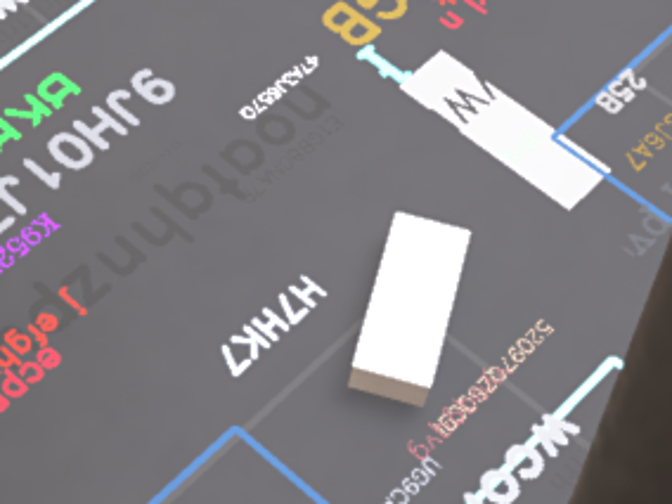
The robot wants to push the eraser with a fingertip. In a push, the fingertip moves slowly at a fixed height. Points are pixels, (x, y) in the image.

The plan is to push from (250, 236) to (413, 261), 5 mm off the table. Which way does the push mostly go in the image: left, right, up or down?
right

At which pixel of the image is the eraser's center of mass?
(409, 307)

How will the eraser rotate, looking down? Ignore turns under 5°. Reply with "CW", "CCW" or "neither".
CW
